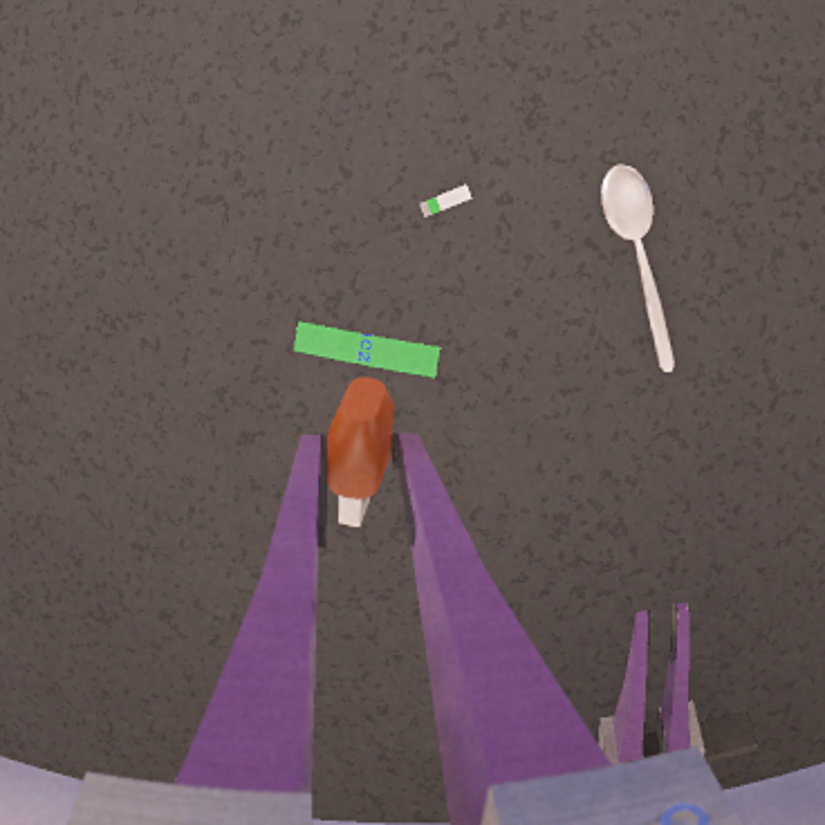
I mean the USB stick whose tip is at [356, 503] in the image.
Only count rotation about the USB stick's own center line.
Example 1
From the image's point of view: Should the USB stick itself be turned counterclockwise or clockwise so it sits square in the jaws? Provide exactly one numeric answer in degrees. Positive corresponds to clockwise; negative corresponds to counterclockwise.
-17
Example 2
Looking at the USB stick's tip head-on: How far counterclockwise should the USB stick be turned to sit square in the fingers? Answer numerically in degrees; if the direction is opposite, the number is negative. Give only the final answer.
-17
